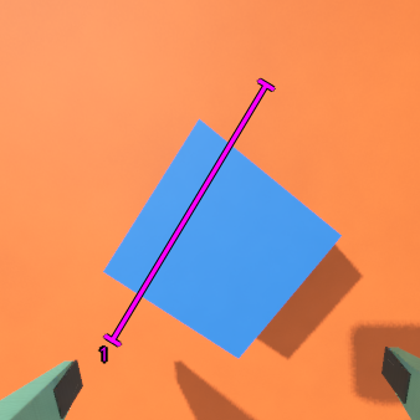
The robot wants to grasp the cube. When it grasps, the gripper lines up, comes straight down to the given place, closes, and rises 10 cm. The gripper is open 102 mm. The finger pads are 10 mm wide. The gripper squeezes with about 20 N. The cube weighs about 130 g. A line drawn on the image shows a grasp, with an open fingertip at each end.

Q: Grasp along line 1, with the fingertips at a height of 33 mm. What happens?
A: It's held firmly, and lifts cleanly.
